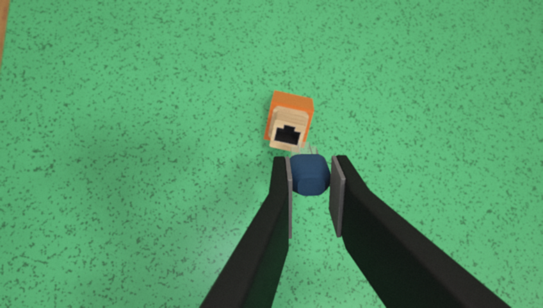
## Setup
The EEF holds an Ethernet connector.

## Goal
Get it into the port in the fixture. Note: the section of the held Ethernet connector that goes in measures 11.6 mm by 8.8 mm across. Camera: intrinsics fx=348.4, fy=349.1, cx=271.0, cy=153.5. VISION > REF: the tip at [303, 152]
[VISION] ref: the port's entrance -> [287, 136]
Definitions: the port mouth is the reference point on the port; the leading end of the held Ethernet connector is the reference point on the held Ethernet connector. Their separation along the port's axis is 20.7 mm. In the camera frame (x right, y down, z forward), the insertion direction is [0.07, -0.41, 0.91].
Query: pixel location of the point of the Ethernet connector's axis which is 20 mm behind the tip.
[307, 172]
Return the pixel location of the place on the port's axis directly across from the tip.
[285, 152]
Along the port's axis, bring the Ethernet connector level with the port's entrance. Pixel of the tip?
[302, 136]
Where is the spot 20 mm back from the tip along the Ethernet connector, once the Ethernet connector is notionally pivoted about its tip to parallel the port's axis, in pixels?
[303, 172]
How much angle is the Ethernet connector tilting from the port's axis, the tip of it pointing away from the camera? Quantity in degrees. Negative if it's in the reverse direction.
0
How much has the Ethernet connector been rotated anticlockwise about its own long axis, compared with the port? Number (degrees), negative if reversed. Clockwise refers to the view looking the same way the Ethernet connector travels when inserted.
13
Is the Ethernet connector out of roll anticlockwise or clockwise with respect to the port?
anticlockwise
